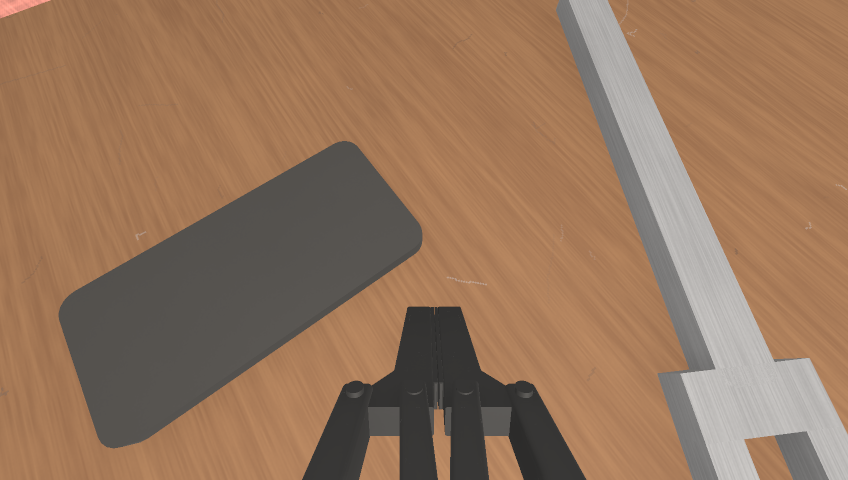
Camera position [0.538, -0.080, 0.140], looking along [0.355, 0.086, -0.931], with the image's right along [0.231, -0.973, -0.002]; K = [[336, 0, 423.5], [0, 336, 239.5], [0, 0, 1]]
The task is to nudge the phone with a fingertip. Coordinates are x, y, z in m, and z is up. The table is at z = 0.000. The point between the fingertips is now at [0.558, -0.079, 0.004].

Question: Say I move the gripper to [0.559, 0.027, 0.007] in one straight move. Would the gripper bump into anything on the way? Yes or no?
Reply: Yes

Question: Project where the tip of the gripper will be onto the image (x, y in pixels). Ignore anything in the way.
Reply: [185, 256]
